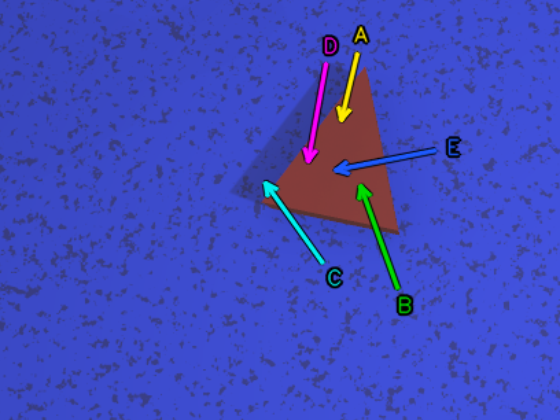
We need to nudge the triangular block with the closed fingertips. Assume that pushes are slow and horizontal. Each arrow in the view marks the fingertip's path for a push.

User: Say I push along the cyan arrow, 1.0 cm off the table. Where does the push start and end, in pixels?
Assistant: From (322, 262) to (265, 183)

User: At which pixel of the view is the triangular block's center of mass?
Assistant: (344, 169)

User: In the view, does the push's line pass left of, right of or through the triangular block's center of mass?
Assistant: Left of it

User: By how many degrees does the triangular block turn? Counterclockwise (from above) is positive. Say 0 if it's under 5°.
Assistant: -33
